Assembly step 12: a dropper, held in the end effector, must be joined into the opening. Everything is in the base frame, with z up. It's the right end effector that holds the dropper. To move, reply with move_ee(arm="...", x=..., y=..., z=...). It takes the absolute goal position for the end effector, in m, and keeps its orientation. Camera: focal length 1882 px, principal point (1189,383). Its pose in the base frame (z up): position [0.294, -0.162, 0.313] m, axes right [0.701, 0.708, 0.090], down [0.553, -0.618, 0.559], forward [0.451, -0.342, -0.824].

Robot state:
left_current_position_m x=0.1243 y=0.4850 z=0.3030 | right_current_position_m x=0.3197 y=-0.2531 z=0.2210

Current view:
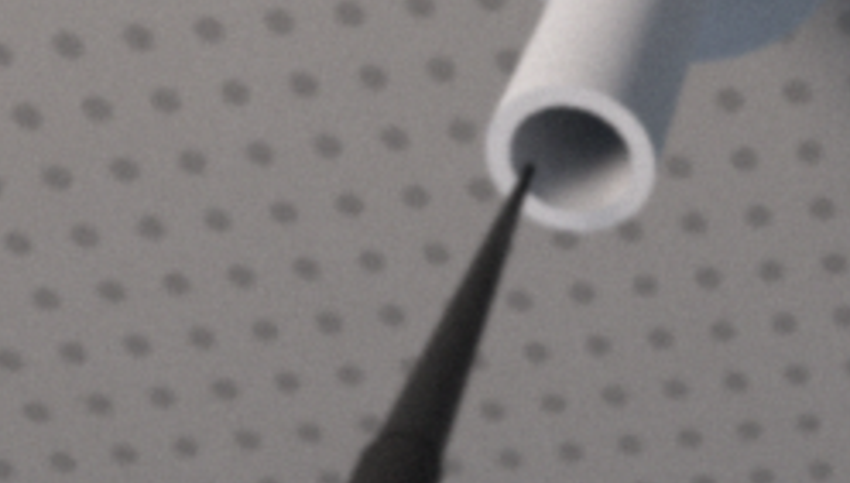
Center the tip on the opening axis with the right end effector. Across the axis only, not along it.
move_ee(arm="right", x=0.3222, y=-0.2507, z=0.2210)
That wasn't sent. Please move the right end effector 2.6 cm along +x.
move_ee(arm="right", x=0.3457, y=-0.2531, z=0.2210)
